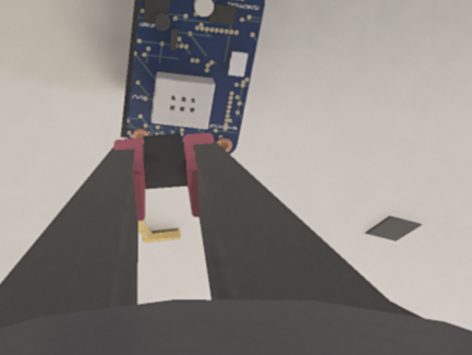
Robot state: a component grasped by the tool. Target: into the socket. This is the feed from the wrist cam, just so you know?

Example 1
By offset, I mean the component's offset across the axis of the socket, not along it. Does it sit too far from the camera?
Yes.

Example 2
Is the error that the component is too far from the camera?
Yes

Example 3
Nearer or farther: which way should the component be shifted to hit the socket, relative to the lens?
Nearer

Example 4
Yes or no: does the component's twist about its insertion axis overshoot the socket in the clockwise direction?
No

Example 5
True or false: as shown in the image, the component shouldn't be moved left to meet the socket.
True

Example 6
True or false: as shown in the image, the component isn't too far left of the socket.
False

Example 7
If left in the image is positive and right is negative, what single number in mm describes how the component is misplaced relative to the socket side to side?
+8 mm
